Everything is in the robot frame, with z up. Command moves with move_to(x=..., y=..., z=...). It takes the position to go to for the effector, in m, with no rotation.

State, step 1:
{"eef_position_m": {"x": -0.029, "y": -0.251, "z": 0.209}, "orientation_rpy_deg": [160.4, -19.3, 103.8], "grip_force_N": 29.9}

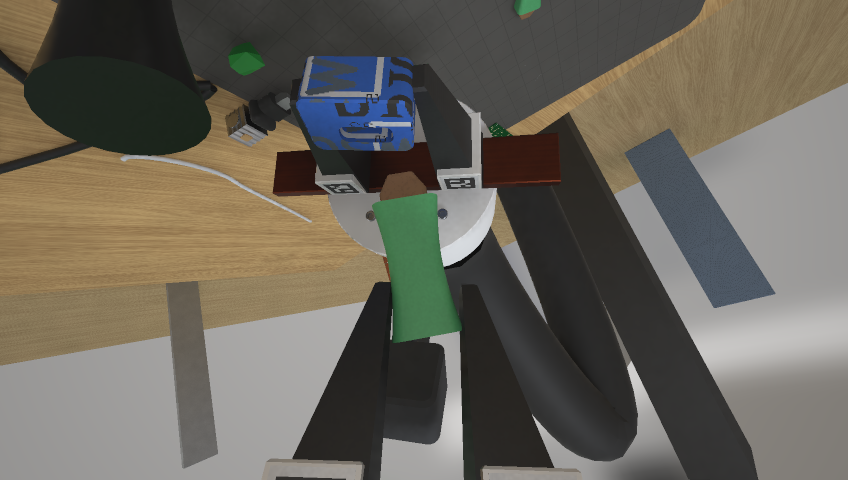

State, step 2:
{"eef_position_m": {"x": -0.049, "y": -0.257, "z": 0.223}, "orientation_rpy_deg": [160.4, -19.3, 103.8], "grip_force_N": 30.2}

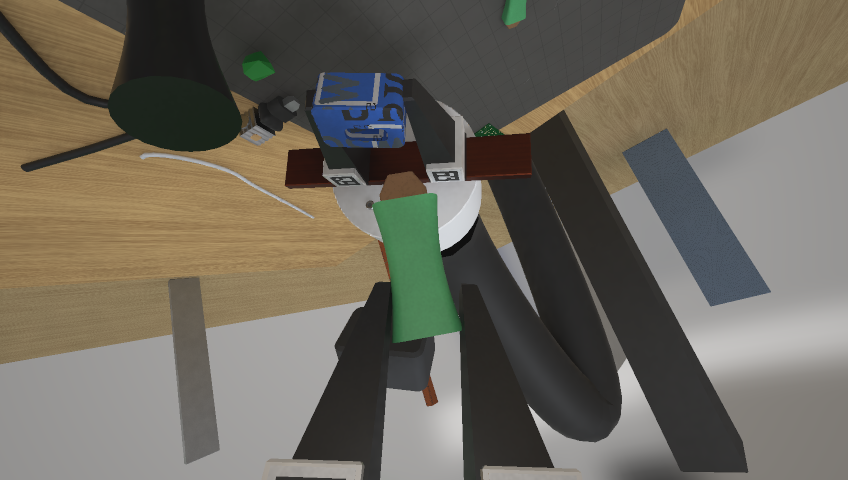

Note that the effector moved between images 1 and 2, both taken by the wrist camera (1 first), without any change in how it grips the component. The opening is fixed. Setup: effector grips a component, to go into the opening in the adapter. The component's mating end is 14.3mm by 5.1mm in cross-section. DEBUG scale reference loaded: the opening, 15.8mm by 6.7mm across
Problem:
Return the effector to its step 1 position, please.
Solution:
move_to(x=-0.029, y=-0.251, z=0.209)
